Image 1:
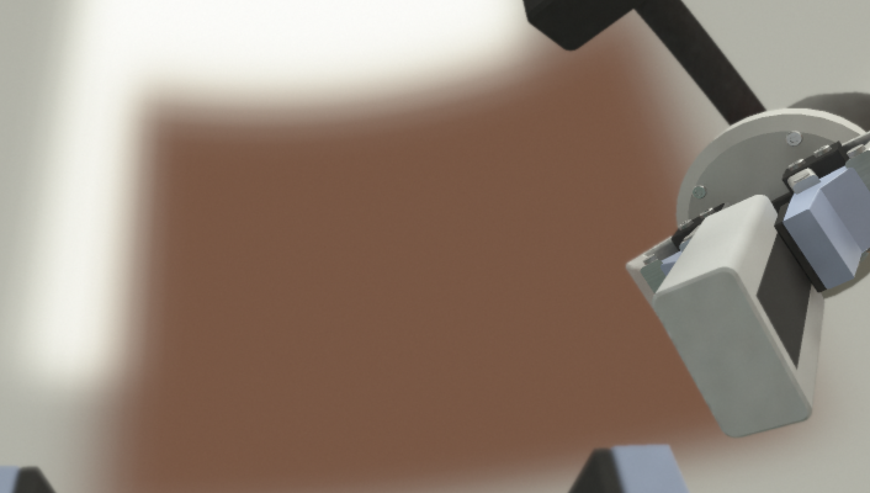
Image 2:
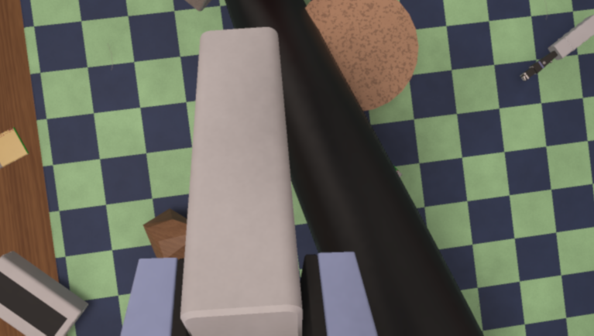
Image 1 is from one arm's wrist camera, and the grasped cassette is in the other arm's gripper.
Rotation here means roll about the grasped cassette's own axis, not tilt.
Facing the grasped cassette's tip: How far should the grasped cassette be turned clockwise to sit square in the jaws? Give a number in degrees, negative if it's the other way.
-4.4
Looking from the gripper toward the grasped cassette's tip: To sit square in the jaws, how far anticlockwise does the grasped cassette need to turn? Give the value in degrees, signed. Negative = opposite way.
-4.4
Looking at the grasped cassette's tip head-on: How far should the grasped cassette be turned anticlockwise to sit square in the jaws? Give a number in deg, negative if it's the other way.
4.4
